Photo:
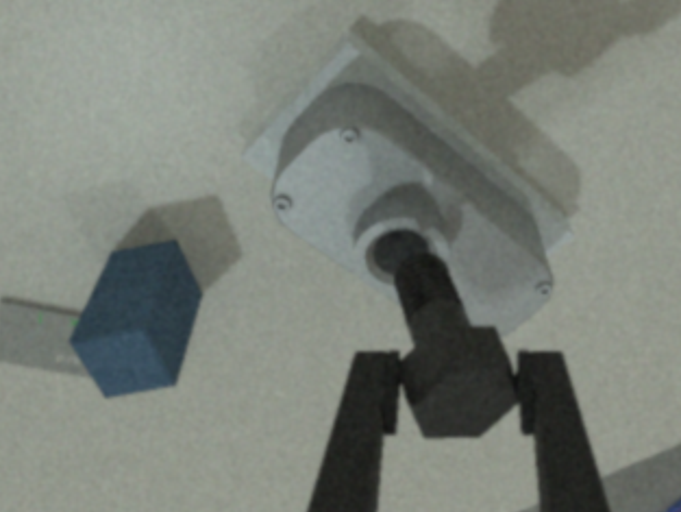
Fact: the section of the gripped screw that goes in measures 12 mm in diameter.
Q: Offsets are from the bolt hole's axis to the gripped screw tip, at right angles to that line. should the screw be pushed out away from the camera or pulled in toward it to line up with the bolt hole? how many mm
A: pushed out away from the camera, 4.6 mm
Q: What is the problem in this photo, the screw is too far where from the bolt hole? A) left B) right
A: B
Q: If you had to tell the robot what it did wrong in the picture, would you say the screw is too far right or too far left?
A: I'd say it's too far right.
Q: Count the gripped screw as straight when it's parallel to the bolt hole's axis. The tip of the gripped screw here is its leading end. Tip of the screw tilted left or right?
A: Left
